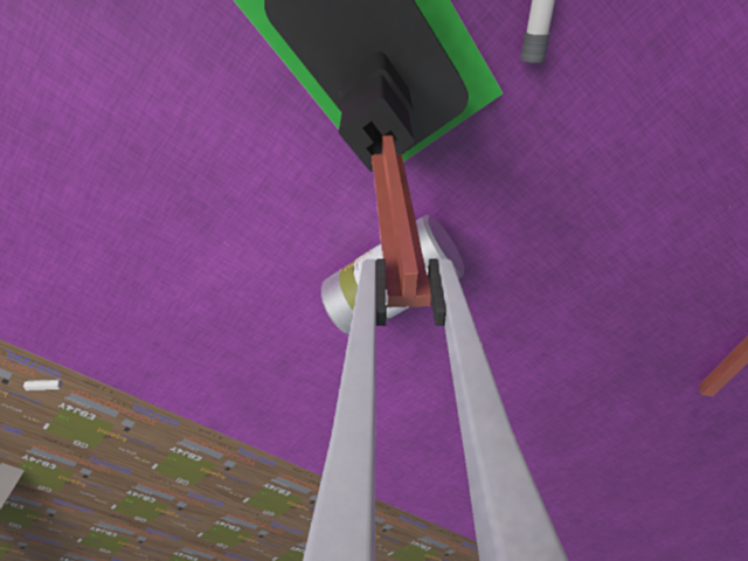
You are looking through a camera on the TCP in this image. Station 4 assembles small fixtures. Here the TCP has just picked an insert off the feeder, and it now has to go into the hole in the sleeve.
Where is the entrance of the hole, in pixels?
(376, 136)
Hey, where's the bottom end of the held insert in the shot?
(387, 150)
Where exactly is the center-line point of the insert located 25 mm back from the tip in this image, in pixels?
(393, 185)
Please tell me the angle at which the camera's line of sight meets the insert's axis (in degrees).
25°
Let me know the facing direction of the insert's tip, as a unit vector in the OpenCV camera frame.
[-0.06, -0.64, 0.77]
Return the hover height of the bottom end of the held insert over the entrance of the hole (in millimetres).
9.0 mm
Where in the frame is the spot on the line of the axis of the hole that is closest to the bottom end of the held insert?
(376, 146)
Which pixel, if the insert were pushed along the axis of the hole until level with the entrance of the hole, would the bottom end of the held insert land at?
(386, 140)
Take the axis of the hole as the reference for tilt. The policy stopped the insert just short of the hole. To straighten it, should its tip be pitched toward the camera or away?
Its tip should be pitched away from the camera.
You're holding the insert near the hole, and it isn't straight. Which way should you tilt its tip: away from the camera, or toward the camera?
away
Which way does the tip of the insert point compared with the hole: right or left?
Left
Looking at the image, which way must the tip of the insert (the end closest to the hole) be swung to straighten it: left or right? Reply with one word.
right
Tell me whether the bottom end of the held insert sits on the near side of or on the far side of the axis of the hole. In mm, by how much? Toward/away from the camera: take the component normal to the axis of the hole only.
Far side, 1.4 mm
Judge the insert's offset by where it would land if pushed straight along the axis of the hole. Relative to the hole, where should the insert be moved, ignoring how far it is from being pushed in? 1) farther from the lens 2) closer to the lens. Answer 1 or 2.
2
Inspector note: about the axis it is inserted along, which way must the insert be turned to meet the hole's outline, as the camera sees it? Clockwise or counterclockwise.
counterclockwise
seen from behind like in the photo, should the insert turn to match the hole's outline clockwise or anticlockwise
anticlockwise
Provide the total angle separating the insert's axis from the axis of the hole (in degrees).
3°
